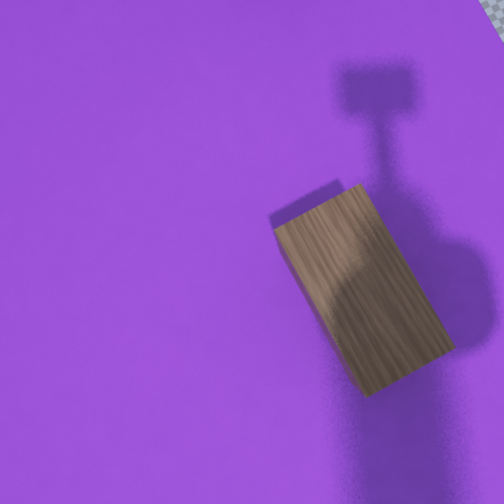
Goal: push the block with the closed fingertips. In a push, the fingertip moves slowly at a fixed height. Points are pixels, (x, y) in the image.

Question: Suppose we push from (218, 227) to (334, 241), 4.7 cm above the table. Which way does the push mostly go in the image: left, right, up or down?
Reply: right

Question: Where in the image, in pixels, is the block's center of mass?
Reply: (355, 293)

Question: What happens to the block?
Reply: It slides, and turns clockwise by about 30° (seen from above).
